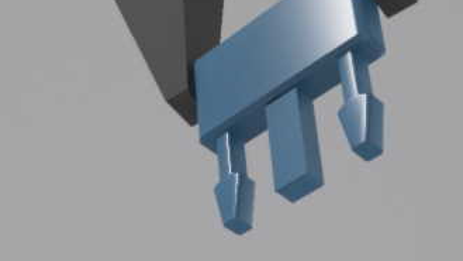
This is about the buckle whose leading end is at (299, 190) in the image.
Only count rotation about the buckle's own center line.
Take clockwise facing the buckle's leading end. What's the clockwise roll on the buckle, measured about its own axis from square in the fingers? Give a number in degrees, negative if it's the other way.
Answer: -6

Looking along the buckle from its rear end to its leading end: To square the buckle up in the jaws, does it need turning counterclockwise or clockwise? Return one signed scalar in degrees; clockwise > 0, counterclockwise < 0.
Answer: -6
